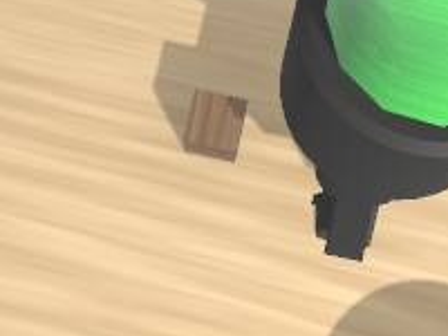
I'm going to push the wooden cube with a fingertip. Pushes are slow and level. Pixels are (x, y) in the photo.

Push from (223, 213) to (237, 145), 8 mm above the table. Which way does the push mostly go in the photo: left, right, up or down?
up

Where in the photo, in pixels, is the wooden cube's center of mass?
(215, 126)

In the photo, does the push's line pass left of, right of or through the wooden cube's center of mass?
Right of it

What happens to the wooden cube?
It slides, and turns counterclockwise by about 50° (seen from above).
